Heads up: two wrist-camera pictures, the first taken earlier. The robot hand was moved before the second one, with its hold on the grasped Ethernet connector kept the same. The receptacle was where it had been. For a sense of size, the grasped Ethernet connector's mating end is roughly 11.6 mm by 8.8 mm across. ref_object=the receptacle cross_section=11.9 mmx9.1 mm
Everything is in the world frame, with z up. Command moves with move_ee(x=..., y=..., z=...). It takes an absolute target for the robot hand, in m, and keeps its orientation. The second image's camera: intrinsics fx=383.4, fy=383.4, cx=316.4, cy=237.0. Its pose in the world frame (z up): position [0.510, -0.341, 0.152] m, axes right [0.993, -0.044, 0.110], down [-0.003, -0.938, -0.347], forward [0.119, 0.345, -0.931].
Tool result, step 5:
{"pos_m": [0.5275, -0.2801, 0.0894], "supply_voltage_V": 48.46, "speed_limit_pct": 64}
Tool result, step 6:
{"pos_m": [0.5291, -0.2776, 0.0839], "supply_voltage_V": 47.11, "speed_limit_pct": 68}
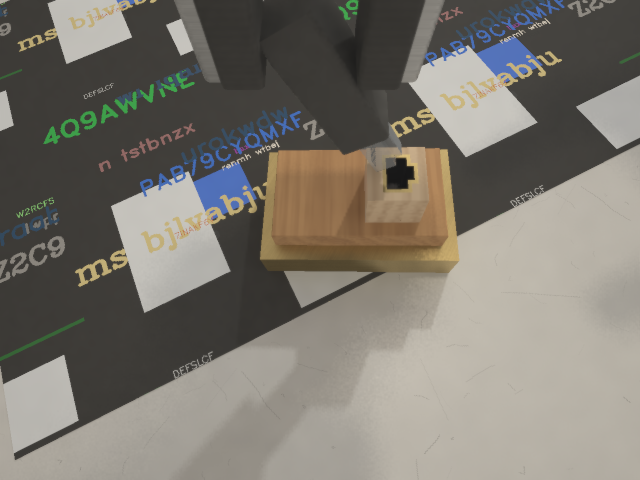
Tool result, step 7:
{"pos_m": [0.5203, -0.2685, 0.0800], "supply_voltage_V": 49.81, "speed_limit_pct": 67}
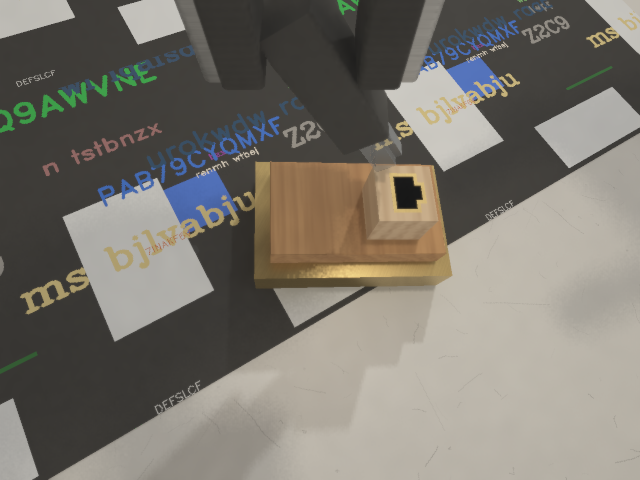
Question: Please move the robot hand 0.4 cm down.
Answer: move_ee(x=0.5203, y=-0.2685, z=0.0760)

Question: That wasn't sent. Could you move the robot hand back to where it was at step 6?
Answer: move_ee(x=0.5291, y=-0.2776, z=0.0839)
